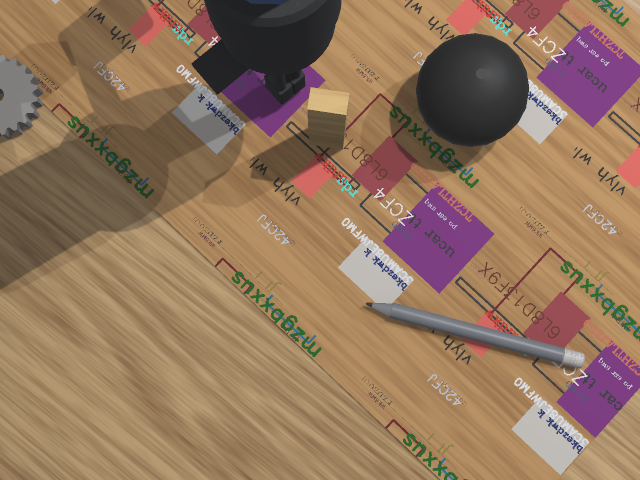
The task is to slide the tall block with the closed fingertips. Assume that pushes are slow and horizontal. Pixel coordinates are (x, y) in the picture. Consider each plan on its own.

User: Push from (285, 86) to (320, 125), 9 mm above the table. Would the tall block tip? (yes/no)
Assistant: no

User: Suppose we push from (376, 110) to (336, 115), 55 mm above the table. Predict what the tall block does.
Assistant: It starts to tip over.
